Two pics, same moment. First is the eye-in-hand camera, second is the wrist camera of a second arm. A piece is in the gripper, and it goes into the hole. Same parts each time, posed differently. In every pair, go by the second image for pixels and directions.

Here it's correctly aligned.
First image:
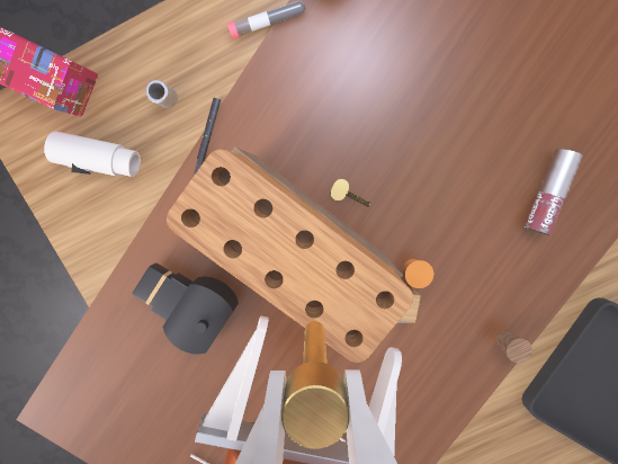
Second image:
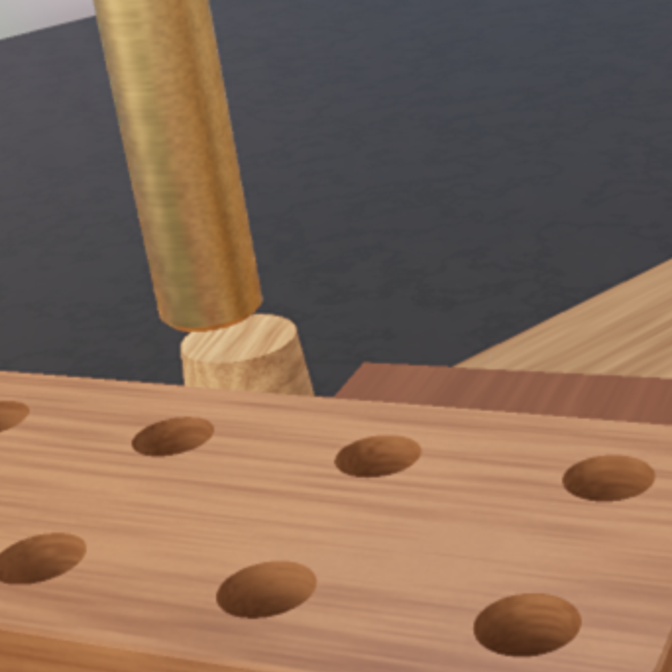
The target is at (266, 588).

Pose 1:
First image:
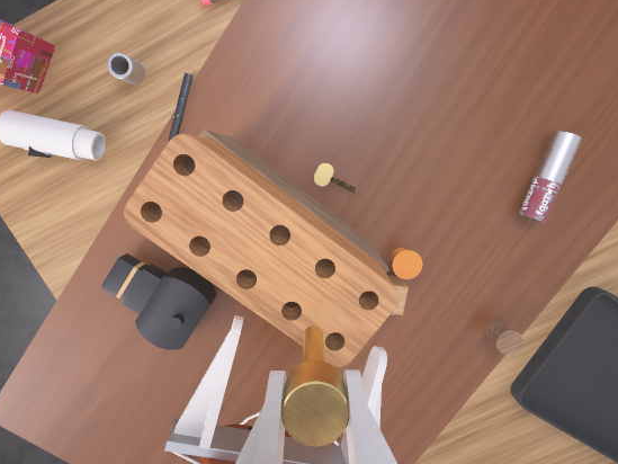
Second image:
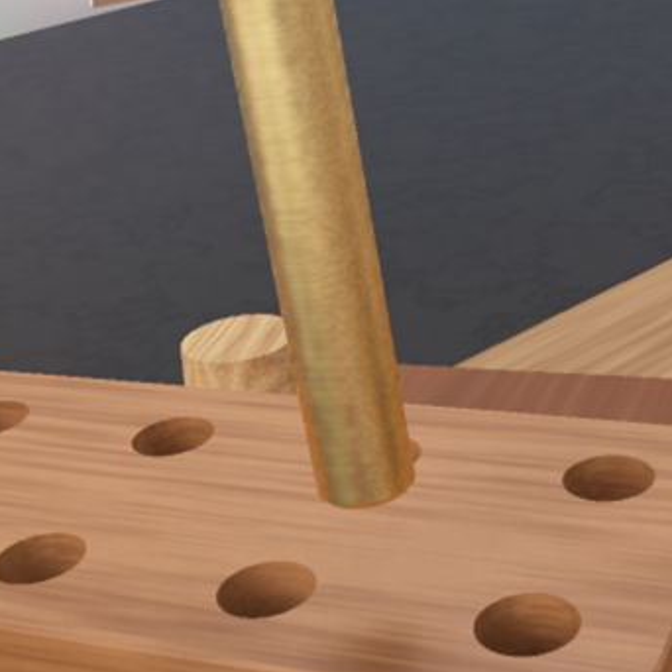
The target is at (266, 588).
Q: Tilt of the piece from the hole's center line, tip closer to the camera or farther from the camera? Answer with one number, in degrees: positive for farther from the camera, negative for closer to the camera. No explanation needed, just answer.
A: -6
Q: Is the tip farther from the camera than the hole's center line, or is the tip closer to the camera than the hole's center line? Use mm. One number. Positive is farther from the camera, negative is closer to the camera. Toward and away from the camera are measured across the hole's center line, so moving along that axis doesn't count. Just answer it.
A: -5.7
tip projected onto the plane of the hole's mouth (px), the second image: (384, 598)

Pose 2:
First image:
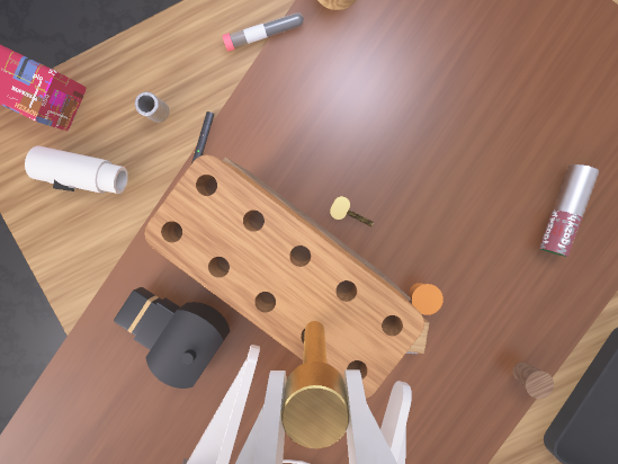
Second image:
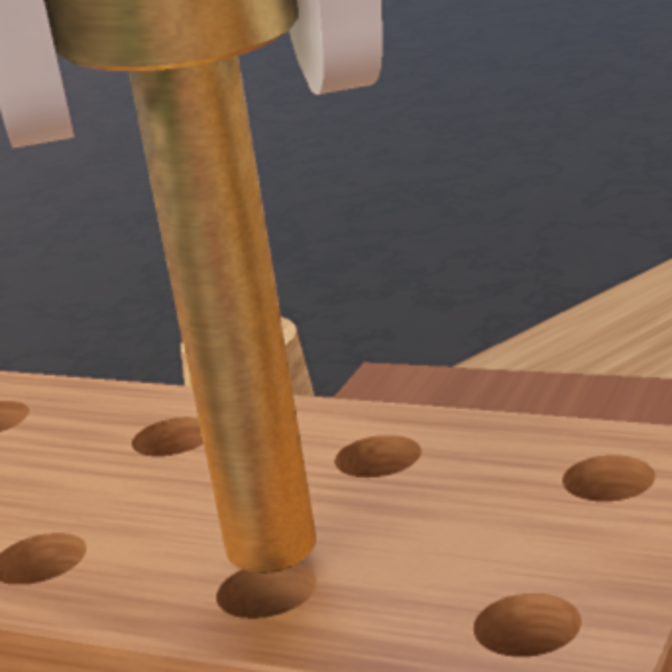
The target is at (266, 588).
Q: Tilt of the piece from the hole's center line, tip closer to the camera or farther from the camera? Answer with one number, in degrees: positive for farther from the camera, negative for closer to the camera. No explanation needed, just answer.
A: +4
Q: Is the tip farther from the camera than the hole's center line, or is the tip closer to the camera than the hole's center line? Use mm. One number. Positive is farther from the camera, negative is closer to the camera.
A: +3.9
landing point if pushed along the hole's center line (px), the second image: (275, 566)

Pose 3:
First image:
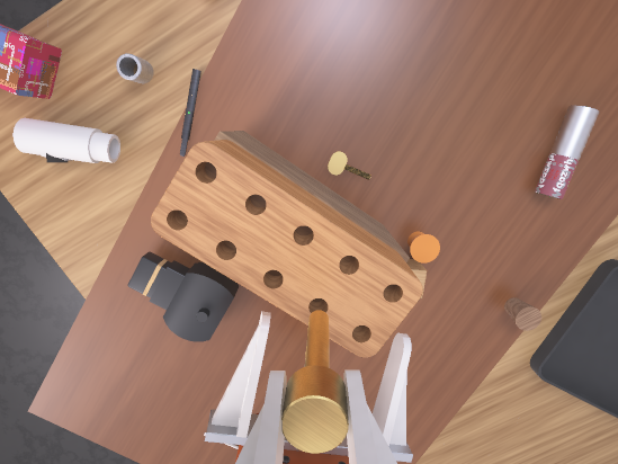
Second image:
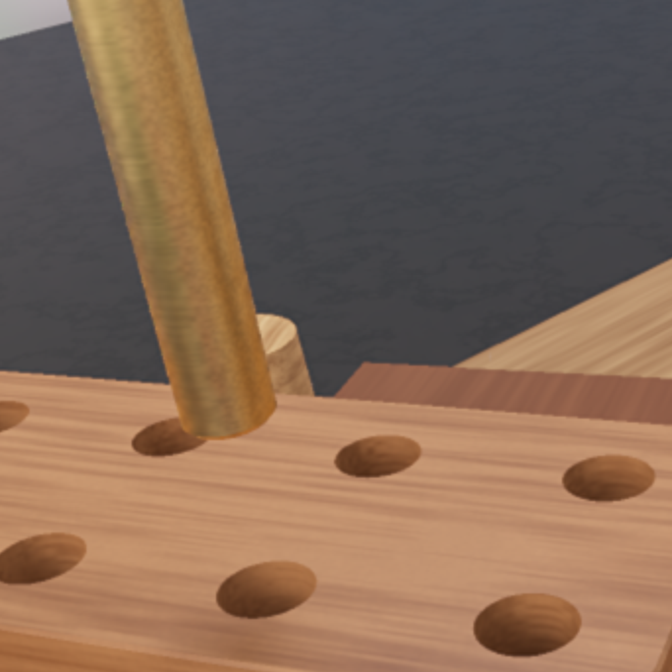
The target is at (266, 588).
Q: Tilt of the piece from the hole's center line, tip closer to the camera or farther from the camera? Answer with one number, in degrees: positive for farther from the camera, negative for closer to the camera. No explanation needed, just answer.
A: 0
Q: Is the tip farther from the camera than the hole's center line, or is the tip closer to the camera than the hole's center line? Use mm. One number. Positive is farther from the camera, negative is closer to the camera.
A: +2.7
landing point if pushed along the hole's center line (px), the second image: (261, 575)

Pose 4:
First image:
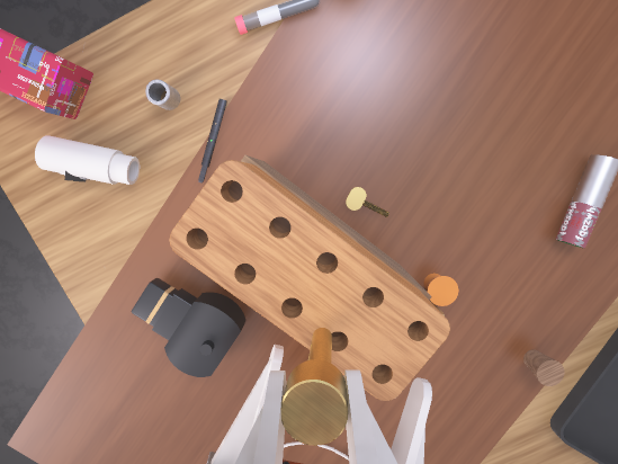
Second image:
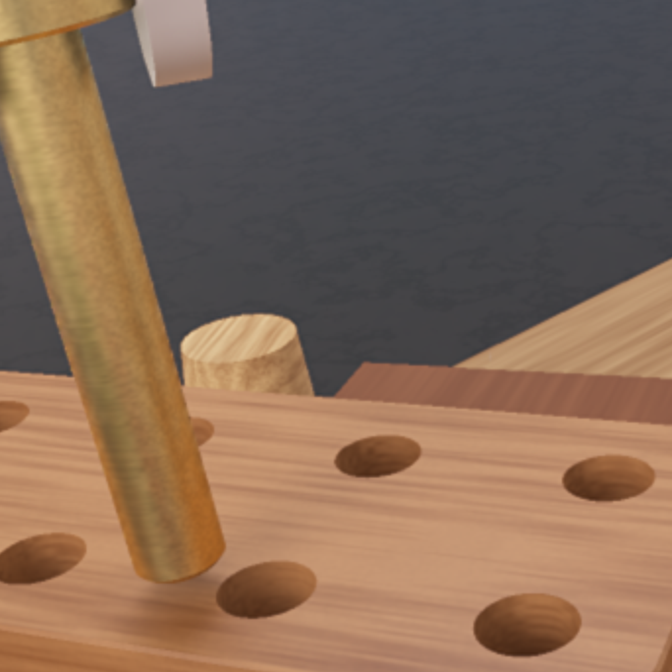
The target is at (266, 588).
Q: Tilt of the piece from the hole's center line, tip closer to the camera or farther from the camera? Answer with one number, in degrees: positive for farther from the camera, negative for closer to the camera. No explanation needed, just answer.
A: -4
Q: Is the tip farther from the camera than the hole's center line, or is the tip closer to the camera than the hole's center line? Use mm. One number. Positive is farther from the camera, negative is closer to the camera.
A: +3.5
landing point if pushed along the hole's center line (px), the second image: (187, 587)

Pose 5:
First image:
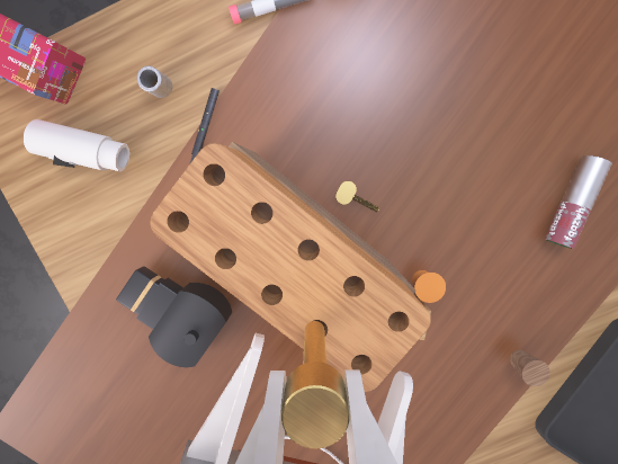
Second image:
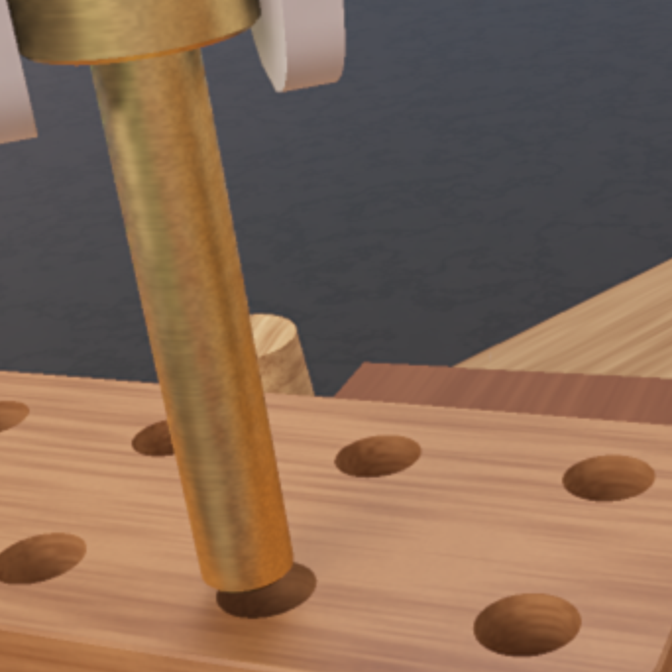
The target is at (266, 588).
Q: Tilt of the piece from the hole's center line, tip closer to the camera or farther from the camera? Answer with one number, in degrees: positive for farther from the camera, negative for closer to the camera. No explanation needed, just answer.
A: 0
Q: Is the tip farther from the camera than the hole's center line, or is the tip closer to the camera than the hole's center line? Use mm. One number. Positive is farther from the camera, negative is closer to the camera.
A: +0.7
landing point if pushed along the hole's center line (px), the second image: (252, 587)
